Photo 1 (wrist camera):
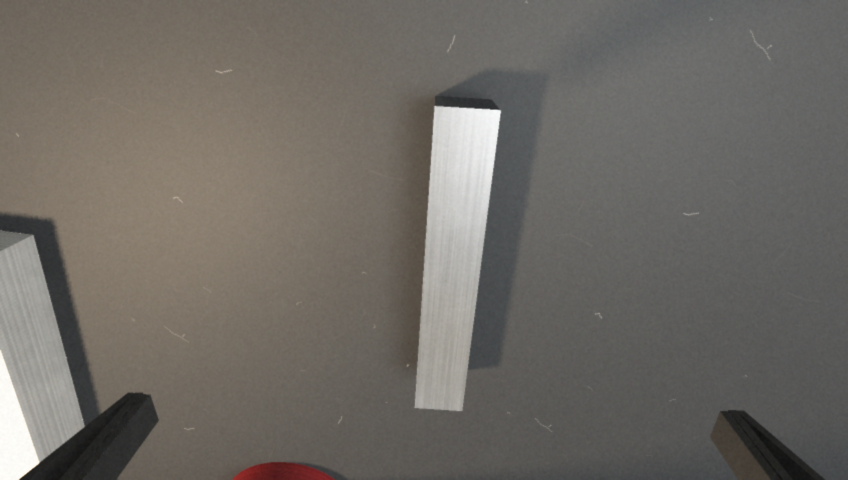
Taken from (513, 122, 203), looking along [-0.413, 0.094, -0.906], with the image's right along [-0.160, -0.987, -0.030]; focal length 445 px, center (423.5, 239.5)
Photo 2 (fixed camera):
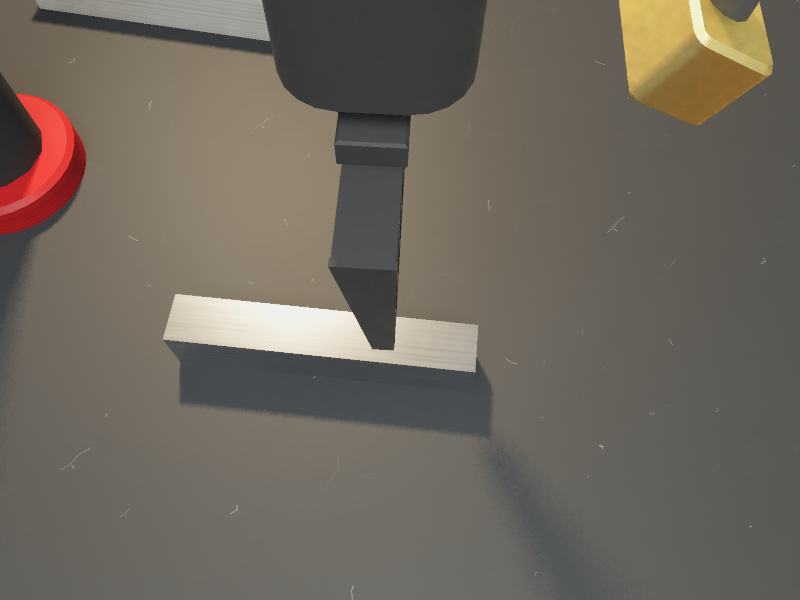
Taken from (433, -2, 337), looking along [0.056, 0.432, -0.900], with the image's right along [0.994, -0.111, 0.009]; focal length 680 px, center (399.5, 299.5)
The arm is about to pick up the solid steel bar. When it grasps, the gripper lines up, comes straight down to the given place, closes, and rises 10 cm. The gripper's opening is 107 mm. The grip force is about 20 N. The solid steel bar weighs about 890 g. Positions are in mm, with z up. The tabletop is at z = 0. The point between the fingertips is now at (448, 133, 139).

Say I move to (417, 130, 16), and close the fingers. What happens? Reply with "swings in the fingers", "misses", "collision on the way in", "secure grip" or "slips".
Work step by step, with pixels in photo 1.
Open fingertips: (338, 256) and (565, 261)
Their height above the table: 16 mm
Way in: clear.
The fingers overlap it by 14 mm from their tips.
Width at the pads: 24 mm
Once gripped, the pads press on it head-on.
Weight: about 890 g
Center of mass: (449, 267), 5 mm horizontally from the middle of where it's gripped
The pads can hold that.
Answer: secure grip
